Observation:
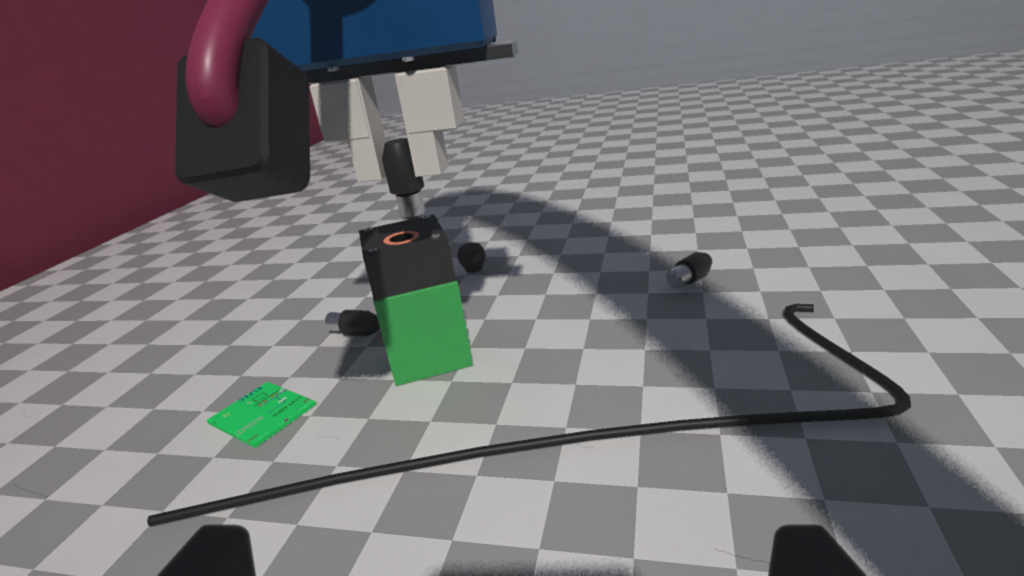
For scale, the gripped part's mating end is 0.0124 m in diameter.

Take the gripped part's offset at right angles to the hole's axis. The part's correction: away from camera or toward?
Away from the camera.
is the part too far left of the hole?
no
